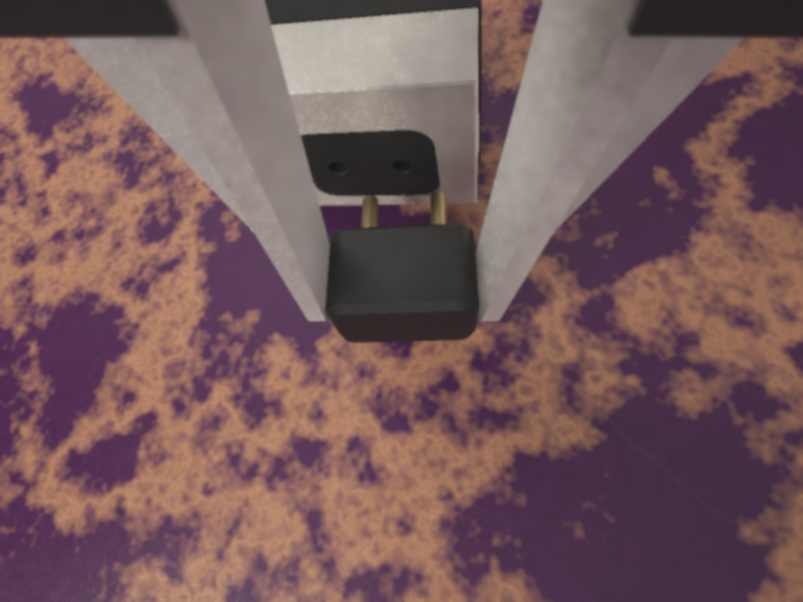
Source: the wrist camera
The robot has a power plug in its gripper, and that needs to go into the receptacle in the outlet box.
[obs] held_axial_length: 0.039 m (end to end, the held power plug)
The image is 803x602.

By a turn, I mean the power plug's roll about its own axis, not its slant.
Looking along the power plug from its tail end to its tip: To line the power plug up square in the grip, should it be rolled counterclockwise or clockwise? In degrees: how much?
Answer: clockwise, 5°
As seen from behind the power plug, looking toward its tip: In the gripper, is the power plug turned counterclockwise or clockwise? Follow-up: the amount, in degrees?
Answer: counterclockwise, 5°
